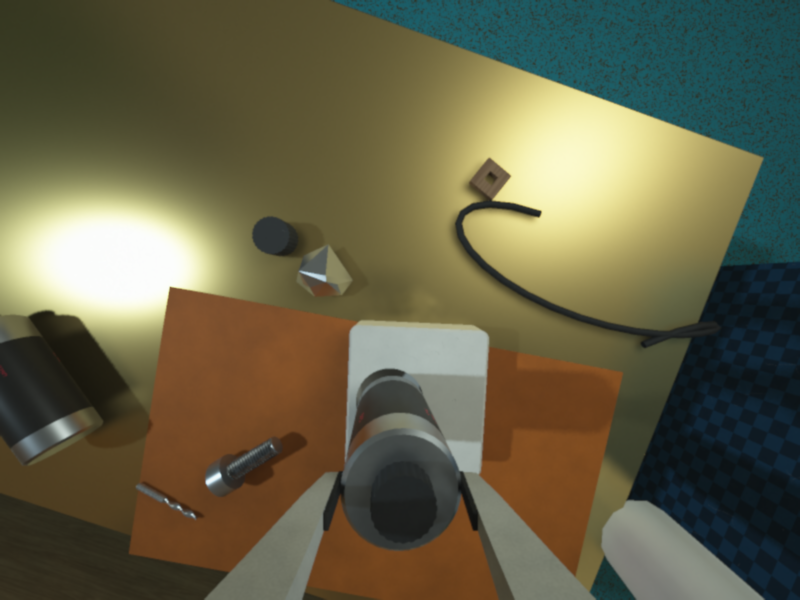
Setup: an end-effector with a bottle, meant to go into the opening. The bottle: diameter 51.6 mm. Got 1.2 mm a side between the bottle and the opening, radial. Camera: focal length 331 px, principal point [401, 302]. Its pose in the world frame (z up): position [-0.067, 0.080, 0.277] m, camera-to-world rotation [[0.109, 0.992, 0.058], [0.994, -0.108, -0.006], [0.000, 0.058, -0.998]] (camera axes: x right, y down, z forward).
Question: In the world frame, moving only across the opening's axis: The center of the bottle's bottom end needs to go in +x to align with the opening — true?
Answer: No

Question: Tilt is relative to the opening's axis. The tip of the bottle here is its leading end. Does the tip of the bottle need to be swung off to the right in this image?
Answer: Yes.

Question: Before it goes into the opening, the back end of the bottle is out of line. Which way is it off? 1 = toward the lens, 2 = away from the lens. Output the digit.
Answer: 1

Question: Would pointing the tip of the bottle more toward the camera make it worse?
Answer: No

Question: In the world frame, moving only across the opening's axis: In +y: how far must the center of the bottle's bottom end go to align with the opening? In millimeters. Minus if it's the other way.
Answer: -2

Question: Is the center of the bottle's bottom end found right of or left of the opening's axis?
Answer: Right

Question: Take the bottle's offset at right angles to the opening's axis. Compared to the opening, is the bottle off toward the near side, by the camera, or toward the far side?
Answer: Toward the far side, 2 mm.

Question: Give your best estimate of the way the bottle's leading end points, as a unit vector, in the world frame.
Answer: [0.07, -0.08, -0.99]

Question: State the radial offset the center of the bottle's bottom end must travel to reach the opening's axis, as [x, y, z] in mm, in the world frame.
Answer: [-1.9, -1.7, 0.0]

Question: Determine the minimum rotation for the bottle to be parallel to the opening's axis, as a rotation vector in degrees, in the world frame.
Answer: [4, 4, 0]
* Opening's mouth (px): [389, 401]
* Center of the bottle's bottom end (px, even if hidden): [391, 409]
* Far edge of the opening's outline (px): [386, 434]
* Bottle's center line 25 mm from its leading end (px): [393, 420]
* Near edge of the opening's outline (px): [392, 368]
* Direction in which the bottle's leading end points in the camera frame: [-0.07, 0.02, 1.00]
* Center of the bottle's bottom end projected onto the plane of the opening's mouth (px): [392, 403]
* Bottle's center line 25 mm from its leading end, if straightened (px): [390, 423]
